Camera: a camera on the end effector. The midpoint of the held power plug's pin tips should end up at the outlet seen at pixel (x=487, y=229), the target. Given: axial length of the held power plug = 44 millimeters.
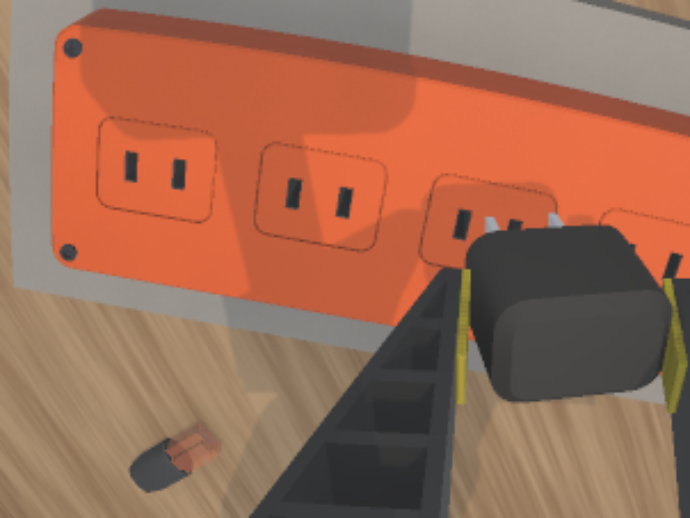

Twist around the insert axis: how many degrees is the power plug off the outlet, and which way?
11°, counterclockwise
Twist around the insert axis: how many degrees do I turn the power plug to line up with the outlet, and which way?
11°, clockwise
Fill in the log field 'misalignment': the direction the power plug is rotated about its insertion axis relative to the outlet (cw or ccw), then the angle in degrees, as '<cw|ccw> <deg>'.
ccw 11
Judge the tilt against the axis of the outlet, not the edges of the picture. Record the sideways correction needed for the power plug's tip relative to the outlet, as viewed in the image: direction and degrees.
Right, 11°
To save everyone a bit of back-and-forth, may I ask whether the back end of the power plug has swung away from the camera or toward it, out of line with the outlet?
Away
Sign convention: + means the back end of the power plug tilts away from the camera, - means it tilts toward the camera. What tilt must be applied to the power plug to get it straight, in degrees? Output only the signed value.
-4
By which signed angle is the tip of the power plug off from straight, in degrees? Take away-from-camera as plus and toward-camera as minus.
-4°
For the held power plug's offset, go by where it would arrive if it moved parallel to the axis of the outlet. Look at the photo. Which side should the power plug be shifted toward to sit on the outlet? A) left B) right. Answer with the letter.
A
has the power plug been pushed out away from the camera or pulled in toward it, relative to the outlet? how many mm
pulled in toward the camera, 18.7 mm
